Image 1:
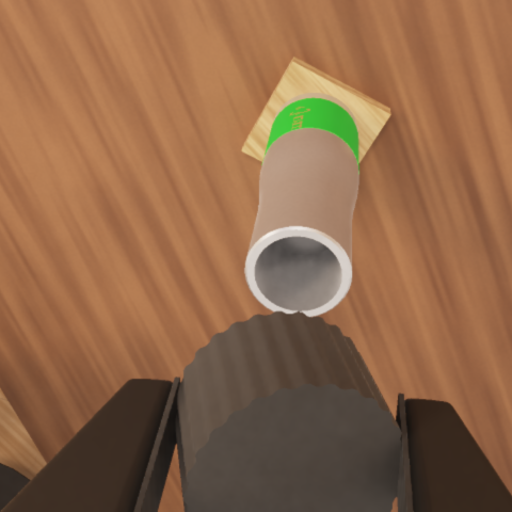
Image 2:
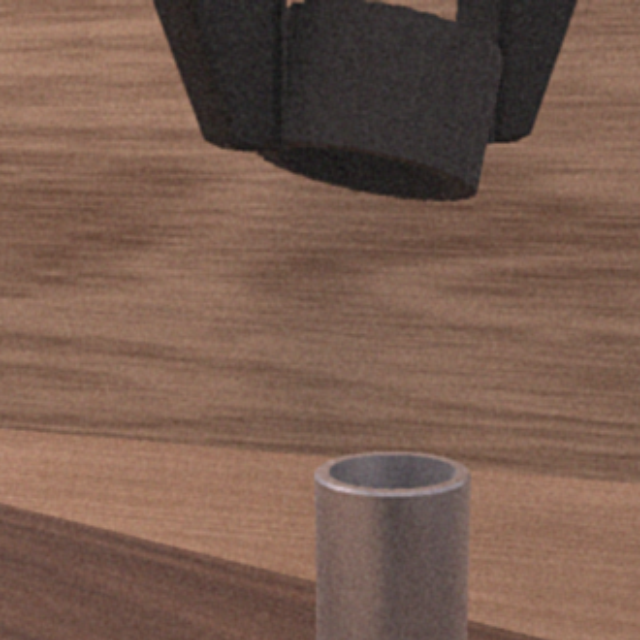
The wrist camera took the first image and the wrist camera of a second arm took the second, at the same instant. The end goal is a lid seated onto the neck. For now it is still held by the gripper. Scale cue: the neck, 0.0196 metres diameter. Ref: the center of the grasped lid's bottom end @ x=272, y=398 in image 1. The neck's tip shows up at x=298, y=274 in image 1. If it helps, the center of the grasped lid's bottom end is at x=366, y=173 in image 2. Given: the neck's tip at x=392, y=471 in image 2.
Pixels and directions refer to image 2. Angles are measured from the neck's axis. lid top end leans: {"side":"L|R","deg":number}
{"side":"R","deg":11}

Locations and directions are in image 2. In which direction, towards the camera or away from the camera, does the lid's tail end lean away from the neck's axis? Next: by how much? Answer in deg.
away, 14°

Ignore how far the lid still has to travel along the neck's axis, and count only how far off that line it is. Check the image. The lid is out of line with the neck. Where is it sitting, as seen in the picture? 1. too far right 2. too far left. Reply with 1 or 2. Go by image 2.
2

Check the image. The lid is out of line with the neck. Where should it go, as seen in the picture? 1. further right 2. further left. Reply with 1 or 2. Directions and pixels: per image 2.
1

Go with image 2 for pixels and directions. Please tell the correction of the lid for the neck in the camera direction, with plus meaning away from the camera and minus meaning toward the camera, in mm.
-3 mm

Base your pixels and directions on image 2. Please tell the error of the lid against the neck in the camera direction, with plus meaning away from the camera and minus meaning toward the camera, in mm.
+3 mm
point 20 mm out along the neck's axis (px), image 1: x=289, y=347
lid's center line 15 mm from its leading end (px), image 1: x=297, y=479
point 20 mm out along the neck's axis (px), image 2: x=393, y=309
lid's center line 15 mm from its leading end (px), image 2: x=390, y=44
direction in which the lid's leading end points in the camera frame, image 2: [-0.19, 0.98, 0.09]
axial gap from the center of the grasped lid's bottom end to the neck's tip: 36 mm
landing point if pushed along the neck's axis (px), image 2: x=366, y=464
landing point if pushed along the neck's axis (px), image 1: x=292, y=254
